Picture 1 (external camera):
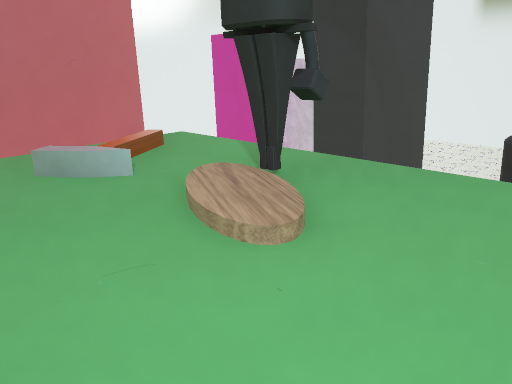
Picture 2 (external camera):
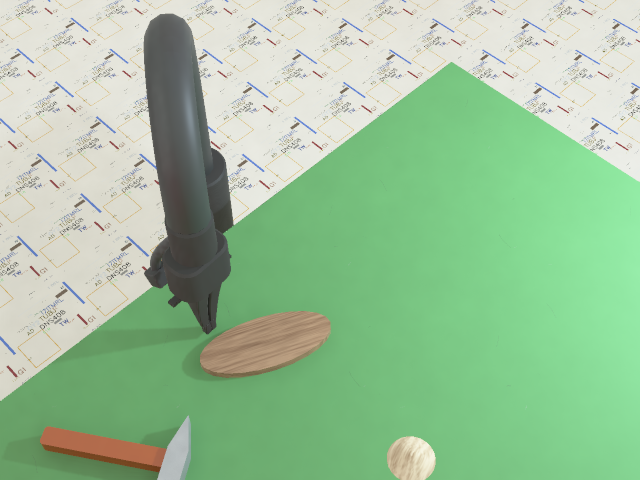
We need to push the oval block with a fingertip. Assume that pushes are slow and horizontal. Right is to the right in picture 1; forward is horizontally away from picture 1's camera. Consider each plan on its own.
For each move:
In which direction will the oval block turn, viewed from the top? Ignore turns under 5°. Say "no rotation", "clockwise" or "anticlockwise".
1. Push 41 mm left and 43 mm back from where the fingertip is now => anticlockwise
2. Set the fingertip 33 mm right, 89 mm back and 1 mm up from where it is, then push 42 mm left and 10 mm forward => no rotation
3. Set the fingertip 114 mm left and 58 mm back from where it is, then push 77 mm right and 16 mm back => no rotation
